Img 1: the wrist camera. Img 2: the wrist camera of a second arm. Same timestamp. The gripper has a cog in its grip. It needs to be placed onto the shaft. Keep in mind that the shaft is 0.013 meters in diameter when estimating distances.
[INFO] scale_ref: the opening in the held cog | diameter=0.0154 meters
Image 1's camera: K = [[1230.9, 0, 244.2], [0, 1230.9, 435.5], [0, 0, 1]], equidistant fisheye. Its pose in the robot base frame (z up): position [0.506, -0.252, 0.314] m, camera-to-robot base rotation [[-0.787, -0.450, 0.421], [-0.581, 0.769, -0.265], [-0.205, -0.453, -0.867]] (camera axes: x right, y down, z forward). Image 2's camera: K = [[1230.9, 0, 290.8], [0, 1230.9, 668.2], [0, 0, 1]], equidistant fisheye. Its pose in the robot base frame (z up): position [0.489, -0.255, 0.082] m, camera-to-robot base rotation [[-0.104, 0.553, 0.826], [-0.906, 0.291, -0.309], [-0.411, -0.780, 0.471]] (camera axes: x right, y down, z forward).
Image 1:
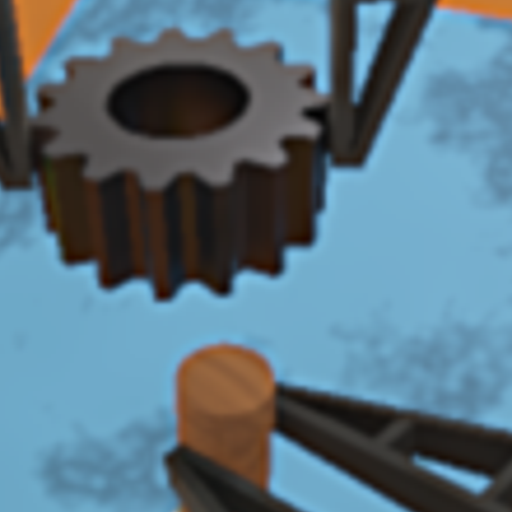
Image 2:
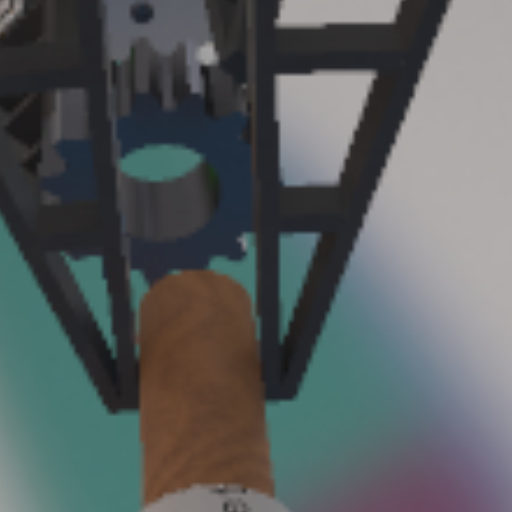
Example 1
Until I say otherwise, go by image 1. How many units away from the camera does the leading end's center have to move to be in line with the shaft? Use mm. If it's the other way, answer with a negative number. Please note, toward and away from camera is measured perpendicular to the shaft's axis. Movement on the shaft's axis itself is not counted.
0.2

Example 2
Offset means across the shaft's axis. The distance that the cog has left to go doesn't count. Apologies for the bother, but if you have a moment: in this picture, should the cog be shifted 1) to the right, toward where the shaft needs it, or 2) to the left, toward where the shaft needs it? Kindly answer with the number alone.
1

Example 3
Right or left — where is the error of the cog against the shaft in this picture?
Left

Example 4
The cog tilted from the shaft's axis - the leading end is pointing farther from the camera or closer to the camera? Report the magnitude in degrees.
0 deg

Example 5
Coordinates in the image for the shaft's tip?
(224, 378)

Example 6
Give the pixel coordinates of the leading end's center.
(184, 208)

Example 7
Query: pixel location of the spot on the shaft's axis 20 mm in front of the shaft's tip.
(225, 258)

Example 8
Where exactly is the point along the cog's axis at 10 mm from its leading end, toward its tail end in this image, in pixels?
(180, 135)

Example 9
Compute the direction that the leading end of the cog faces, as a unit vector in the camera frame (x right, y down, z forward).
[0.02, 0.66, 0.75]

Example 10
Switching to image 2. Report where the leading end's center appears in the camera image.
(161, 194)

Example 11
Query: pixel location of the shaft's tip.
(195, 313)

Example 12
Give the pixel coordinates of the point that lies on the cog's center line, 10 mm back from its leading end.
(158, 153)

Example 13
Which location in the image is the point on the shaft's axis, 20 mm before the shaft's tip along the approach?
(188, 208)

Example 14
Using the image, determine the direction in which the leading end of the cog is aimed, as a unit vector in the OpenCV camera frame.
[0.12, 0.83, -0.54]

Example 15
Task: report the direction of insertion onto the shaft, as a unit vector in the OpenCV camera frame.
[0.10, 0.85, -0.52]

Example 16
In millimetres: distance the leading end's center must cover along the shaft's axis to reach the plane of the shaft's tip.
27.7 mm

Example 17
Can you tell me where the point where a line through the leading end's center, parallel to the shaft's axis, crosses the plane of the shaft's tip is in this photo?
(167, 335)

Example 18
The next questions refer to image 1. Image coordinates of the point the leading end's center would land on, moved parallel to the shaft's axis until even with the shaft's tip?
(189, 379)
